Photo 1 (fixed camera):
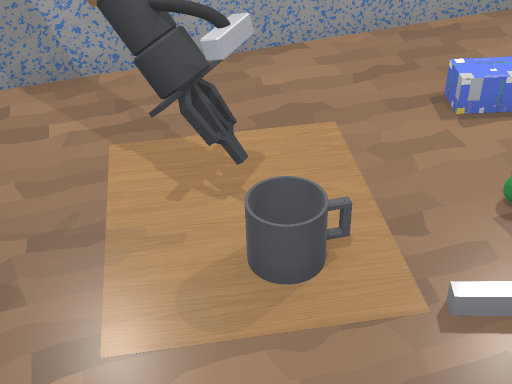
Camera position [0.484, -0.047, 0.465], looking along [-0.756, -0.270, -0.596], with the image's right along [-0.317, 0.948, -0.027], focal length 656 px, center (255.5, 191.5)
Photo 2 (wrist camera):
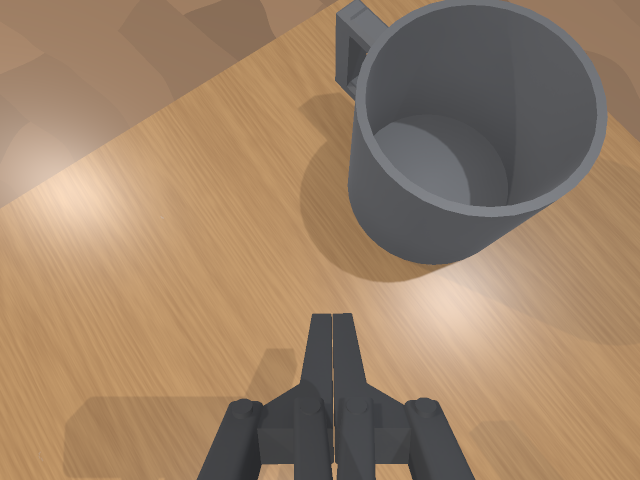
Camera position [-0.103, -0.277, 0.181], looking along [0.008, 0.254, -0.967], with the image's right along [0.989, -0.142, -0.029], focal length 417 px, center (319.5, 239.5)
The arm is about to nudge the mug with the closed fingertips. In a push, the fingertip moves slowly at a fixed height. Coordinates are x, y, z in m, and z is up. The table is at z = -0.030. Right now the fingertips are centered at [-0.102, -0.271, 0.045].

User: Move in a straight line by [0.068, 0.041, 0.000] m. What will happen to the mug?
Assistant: It slides, and turns counterclockwise by about 20° (seen from above).

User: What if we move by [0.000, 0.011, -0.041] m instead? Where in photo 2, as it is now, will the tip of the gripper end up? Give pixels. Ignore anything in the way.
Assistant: [328, 307]

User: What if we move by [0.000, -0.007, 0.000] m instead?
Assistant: [335, 351]

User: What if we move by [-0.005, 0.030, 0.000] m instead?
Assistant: [305, 241]

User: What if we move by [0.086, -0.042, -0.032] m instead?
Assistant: [578, 414]
